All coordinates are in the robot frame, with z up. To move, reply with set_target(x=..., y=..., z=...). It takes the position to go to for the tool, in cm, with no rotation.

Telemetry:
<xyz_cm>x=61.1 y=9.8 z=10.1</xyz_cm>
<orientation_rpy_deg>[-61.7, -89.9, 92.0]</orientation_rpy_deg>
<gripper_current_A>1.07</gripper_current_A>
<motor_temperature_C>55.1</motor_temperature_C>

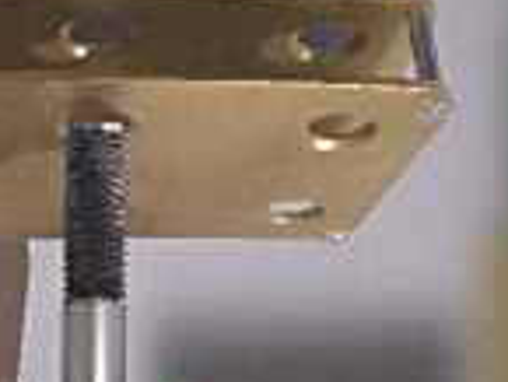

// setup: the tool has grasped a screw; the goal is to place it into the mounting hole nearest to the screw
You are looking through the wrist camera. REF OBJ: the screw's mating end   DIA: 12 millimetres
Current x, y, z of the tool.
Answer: x=61.1 y=9.8 z=10.1
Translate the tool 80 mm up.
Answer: set_target(x=61.1, y=9.8, z=18.1)
